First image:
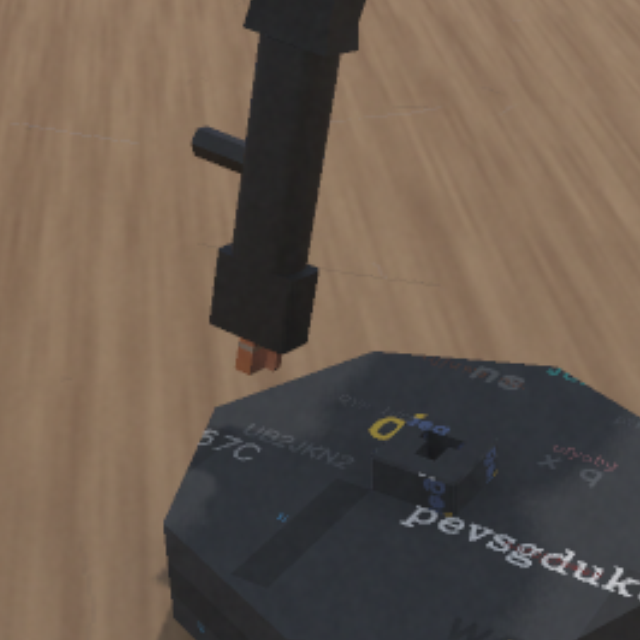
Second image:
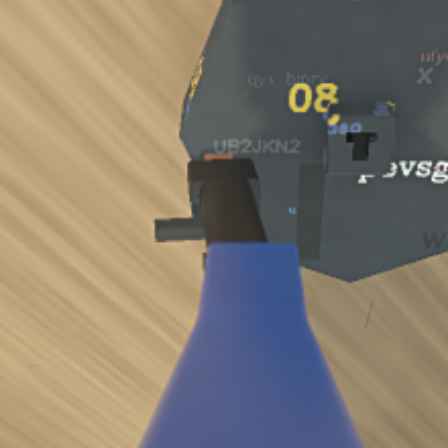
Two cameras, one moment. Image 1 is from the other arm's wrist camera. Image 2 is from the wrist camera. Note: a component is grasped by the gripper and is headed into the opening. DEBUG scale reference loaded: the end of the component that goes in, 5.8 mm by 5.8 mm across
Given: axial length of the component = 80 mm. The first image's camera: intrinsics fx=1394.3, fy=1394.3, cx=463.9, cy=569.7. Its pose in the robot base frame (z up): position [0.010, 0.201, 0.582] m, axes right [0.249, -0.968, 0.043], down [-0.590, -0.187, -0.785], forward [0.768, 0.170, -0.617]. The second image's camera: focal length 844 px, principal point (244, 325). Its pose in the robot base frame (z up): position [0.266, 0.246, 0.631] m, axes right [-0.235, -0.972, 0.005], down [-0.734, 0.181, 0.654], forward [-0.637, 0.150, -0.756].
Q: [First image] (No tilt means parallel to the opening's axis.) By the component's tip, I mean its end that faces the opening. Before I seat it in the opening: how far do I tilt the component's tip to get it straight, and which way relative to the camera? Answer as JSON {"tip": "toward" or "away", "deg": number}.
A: {"tip": "away", "deg": 5}
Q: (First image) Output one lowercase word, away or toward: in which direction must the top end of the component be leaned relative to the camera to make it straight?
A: toward
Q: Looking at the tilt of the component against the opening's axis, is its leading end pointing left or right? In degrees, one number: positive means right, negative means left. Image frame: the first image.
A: -10
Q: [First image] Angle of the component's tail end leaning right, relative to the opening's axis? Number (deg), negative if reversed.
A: 10
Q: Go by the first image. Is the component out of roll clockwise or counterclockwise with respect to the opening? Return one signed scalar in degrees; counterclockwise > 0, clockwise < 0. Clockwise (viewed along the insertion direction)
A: 0
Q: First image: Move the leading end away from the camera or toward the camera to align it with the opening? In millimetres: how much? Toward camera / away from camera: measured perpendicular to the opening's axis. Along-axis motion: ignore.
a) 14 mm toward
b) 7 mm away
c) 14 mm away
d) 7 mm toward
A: a
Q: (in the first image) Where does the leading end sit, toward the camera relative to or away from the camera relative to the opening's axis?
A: away
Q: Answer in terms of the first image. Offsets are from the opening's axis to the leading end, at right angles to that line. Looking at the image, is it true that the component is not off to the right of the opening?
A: Yes
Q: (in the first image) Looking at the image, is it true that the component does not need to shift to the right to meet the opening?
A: No
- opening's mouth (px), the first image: (435, 446)
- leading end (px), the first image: (253, 367)
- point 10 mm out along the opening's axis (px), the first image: (437, 386)
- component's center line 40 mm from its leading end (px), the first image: (292, 98)
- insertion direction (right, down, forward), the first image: [-0.04, 0.79, 0.62]
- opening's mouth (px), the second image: (361, 146)
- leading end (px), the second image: (218, 166)
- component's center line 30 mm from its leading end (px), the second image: (232, 226)
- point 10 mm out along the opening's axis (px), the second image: (366, 171)
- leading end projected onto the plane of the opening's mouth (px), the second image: (218, 155)
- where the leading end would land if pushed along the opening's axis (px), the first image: (254, 394)
